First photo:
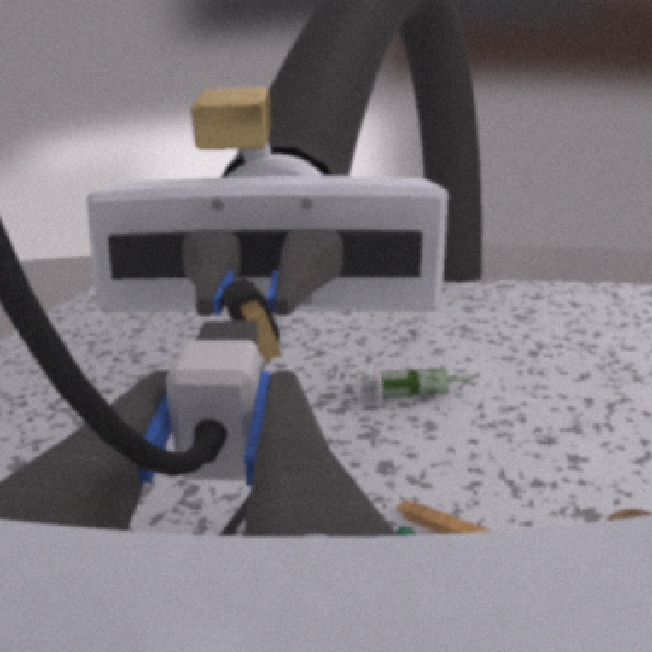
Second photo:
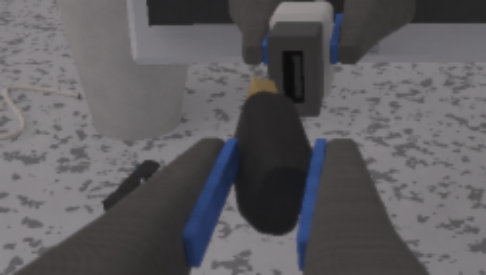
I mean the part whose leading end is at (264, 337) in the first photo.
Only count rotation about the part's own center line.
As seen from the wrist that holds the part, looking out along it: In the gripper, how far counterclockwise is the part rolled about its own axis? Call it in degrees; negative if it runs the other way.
-20.1
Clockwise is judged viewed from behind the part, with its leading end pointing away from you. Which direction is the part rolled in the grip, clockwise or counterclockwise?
Clockwise
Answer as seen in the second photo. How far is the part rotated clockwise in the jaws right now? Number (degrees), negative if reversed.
20.1
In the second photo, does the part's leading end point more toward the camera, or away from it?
Away
